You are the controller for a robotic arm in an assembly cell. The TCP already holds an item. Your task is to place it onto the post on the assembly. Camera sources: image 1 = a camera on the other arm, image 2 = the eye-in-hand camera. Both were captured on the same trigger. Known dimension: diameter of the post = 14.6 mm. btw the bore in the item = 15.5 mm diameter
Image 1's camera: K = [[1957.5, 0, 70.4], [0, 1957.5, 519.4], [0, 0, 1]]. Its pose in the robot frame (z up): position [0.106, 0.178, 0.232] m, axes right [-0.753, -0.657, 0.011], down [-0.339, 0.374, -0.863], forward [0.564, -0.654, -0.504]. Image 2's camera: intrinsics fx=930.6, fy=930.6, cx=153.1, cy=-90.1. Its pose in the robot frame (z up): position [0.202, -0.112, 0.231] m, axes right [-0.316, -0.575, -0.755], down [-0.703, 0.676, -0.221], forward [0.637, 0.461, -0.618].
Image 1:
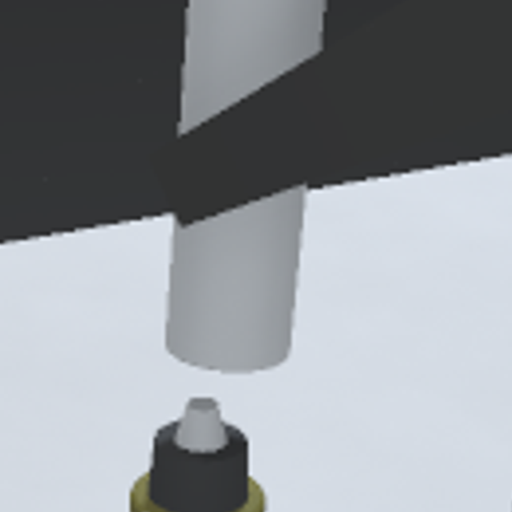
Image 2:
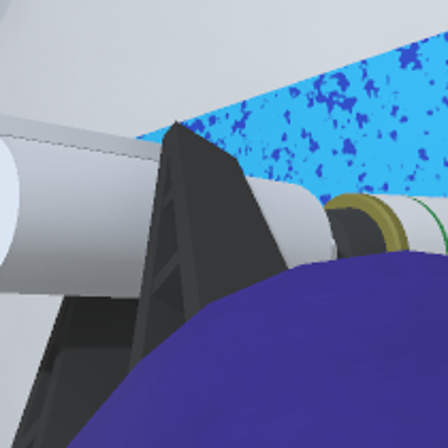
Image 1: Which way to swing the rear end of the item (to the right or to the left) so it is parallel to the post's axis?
Left
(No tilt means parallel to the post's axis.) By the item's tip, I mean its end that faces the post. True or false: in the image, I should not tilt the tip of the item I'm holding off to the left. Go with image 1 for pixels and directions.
True
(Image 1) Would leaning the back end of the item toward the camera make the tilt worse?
No
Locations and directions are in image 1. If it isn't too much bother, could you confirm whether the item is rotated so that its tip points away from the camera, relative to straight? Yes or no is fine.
No
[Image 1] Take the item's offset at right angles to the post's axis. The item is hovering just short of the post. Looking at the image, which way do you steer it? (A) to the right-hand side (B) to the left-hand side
B
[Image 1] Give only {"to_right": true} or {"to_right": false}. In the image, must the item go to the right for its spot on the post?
{"to_right": false}
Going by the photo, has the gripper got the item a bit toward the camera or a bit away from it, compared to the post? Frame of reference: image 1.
A bit away from the camera, 3.2 mm.
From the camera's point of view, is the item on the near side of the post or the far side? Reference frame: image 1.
The far side.
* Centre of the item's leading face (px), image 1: (227, 349)
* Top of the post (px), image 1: (202, 403)
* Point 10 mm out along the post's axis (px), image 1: (205, 338)
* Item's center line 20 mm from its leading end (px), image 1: (238, 210)
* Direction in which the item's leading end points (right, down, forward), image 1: [-0.04, 0.90, 0.44]
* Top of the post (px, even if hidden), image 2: (297, 252)
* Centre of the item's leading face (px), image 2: (286, 241)
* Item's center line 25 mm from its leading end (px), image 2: (173, 230)
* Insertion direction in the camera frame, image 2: [0.75, 0.22, 0.62]
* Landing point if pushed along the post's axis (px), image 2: (316, 241)
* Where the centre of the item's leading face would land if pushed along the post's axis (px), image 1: (224, 394)
